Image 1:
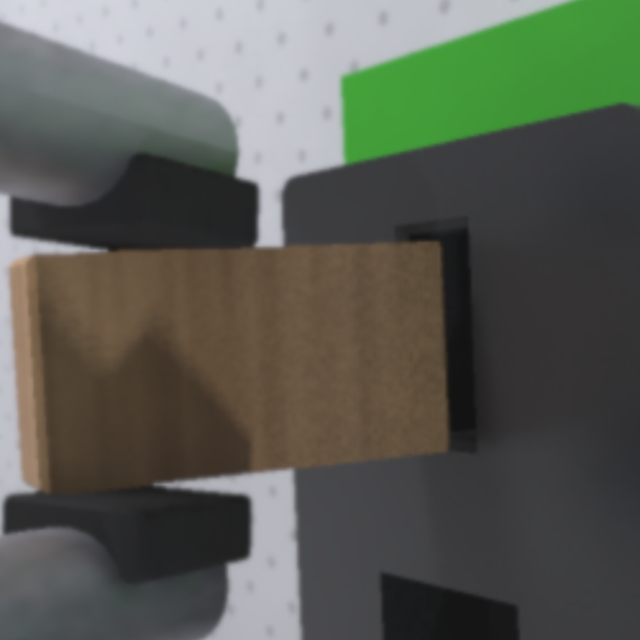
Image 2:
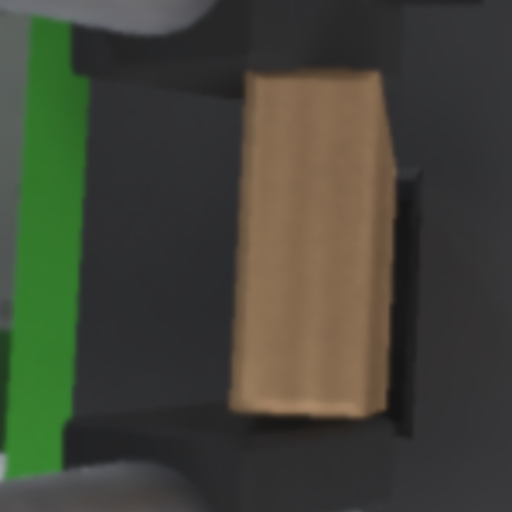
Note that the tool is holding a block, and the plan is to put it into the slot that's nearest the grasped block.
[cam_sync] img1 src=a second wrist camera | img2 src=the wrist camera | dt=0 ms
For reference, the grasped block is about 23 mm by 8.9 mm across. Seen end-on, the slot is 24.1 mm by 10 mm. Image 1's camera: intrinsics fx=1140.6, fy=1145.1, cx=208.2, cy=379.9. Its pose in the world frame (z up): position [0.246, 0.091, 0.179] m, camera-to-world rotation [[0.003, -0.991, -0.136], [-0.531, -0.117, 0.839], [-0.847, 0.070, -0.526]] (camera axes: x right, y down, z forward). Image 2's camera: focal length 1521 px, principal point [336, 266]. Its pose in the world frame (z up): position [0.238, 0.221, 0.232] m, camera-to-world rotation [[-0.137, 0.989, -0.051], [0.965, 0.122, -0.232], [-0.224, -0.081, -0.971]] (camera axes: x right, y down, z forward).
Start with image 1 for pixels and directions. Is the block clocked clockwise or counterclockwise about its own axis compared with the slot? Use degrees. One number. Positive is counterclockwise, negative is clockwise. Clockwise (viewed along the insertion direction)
0.0
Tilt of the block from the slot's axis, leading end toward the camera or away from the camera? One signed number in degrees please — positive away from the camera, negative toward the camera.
-9.3
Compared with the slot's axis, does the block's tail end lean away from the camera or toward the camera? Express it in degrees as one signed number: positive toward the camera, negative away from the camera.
-9.3
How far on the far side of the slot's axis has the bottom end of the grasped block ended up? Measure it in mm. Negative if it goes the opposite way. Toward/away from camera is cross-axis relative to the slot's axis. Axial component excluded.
-1
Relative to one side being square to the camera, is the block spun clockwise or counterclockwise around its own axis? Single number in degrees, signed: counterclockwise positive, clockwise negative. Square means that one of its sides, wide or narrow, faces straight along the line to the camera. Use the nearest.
-2.5
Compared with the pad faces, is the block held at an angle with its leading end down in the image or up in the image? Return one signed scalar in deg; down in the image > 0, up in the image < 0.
-5.1
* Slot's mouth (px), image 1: [434, 336]
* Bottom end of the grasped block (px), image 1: [427, 346]
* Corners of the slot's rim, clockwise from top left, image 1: [401, 234], [461, 226], [469, 443], [409, 437]
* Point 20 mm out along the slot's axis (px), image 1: [294, 345]
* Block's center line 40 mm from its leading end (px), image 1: [89, 370]
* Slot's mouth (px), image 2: [356, 299]
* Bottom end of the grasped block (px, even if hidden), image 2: [344, 287]
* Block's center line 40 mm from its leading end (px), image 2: [312, 248]
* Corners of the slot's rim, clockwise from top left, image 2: [312, 177], [411, 178], [401, 425], [301, 420]
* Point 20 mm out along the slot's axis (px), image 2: [306, 285]
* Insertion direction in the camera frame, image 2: [0.22, 0.08, 0.97]
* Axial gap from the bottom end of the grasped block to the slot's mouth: 2 mm
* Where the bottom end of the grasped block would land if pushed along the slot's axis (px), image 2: [348, 288]
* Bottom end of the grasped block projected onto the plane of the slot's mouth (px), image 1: [439, 345]
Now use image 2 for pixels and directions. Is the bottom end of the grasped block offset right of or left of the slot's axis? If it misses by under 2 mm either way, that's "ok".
ok
